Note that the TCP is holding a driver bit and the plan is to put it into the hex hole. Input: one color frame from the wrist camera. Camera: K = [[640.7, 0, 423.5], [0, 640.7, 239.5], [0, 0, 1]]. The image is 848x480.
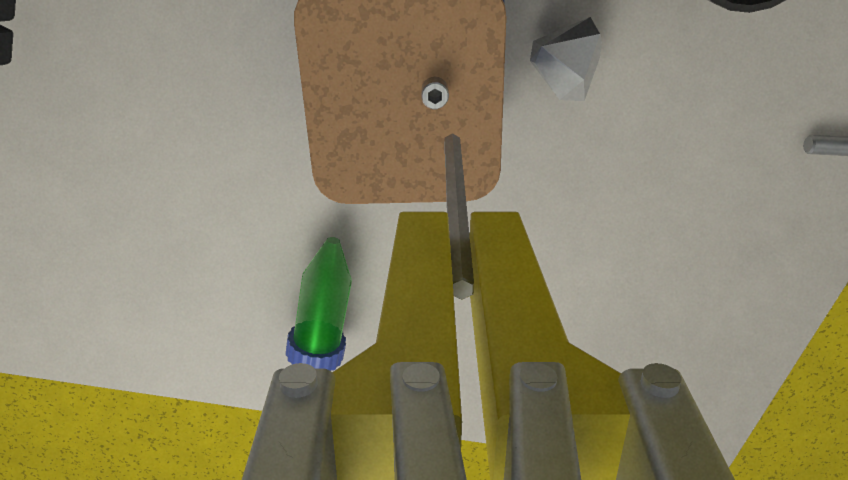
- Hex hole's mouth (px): [435, 96]
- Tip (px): [452, 141]
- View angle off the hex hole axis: 17°
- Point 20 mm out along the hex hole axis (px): [436, 117]
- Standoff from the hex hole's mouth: 33 mm
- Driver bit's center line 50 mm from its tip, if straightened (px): [461, 231]
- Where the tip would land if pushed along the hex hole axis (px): [448, 103]
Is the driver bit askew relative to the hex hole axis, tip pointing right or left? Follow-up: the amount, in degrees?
Right, 1°
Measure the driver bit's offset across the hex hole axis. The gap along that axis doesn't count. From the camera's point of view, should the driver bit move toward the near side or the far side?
Toward the near side.
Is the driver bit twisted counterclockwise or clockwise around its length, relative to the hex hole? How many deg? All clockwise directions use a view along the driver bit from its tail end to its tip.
Clockwise, 1°
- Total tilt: 1°
